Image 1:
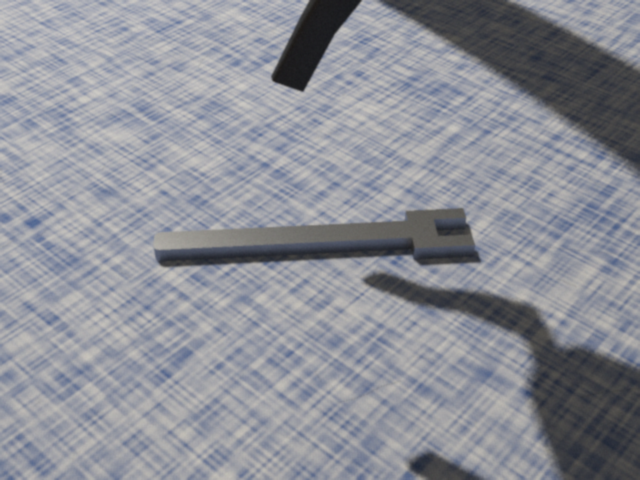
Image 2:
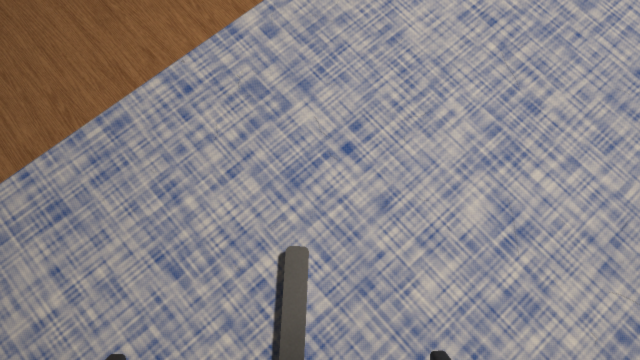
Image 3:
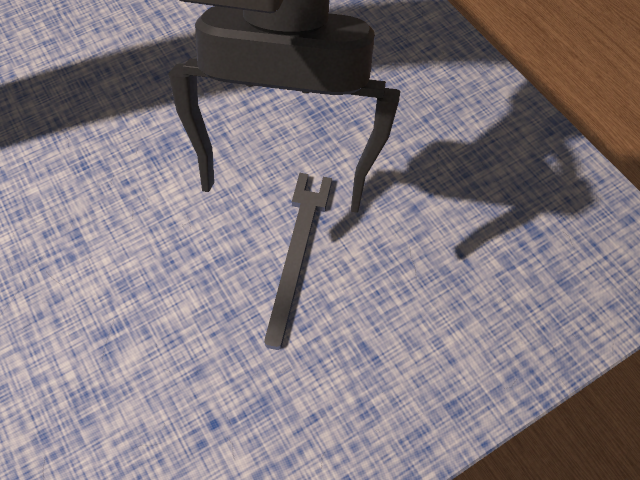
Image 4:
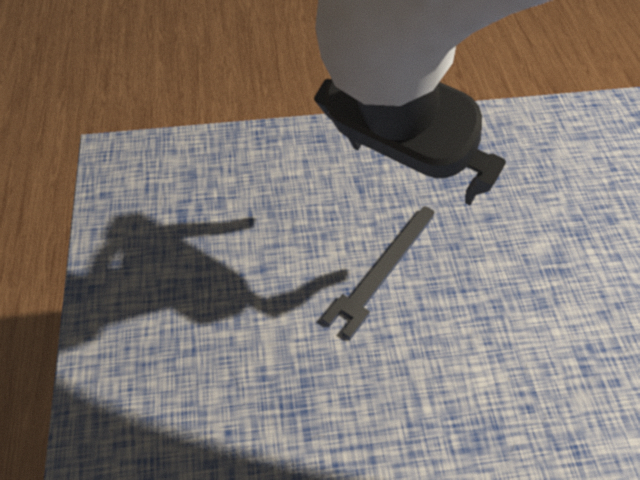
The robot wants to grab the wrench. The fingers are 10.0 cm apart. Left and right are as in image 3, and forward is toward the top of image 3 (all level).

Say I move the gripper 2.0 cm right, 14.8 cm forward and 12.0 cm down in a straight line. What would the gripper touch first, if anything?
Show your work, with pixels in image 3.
Path of the gripper's tip: (281, 196) to (314, 130)
Height above the table: 13.5 cm to 1.5 cm
Nothing is in the way.
Answer: Nothing
